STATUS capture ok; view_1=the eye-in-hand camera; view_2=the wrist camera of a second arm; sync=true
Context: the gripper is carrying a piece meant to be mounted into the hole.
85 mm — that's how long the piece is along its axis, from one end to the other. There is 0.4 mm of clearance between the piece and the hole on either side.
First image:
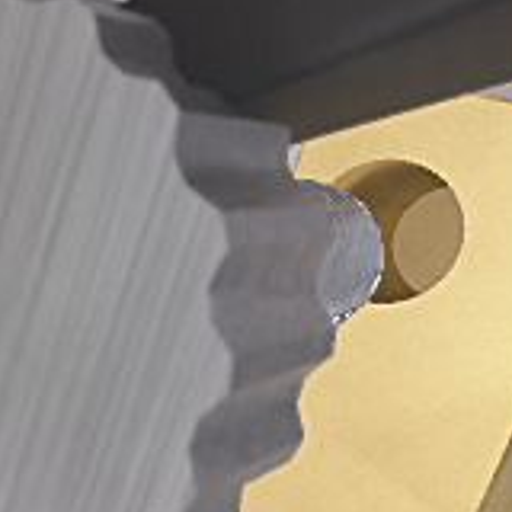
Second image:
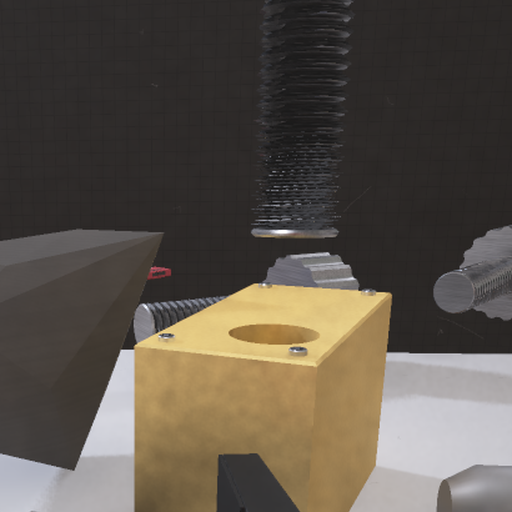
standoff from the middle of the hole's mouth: 21.8 mm
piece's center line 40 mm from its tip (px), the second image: [304, 46]
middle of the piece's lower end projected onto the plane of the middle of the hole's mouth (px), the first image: [355, 260]
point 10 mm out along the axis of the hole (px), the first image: [362, 228]
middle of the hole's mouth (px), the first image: [382, 231]
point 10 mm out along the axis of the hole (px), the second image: [276, 290]
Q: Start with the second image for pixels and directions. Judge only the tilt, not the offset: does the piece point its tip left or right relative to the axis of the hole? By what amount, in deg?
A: 0°
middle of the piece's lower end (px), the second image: [294, 236]
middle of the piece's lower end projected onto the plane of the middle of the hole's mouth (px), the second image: [288, 330]
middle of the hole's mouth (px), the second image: [273, 333]
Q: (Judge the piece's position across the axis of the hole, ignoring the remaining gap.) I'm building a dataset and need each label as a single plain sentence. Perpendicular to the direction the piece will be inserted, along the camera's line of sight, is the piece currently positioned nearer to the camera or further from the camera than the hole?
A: It is positioned further from the camera.
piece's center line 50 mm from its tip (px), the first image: [129, 279]
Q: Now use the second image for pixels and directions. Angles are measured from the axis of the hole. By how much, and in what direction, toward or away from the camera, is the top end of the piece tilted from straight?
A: 4° away from the camera
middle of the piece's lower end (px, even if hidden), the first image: [305, 255]
